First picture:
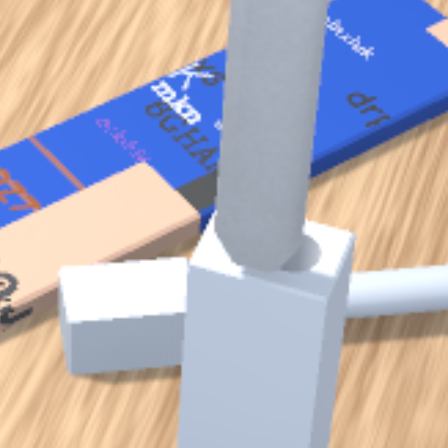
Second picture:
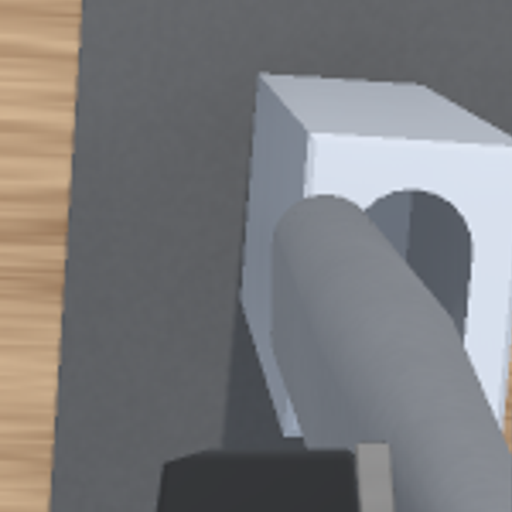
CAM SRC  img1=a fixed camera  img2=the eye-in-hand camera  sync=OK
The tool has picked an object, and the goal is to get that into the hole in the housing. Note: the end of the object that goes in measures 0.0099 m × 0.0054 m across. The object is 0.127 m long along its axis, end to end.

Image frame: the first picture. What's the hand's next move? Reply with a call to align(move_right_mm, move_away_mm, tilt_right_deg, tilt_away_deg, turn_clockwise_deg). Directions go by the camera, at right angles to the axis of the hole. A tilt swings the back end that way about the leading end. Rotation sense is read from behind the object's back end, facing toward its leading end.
align(1.7, 4.6, 0, 0, 4)
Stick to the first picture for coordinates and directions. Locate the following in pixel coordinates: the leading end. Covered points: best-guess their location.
[256, 259]
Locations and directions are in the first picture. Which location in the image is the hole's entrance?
[273, 246]
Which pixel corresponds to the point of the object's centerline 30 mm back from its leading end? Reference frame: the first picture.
[274, 49]
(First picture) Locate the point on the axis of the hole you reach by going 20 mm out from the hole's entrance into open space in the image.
[285, 112]
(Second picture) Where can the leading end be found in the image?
[318, 282]
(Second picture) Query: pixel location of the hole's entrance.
[406, 294]
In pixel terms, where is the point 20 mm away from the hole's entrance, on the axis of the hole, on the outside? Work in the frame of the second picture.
[445, 345]
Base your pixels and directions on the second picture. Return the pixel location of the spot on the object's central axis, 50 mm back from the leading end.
[404, 440]
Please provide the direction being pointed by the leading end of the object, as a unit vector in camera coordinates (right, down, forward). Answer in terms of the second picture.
[0.00, -0.23, 0.97]
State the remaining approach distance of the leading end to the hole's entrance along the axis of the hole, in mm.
2.2 mm
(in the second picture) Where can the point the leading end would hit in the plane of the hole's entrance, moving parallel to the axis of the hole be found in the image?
[316, 277]
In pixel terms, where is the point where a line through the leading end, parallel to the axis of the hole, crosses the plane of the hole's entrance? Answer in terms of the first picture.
[254, 273]
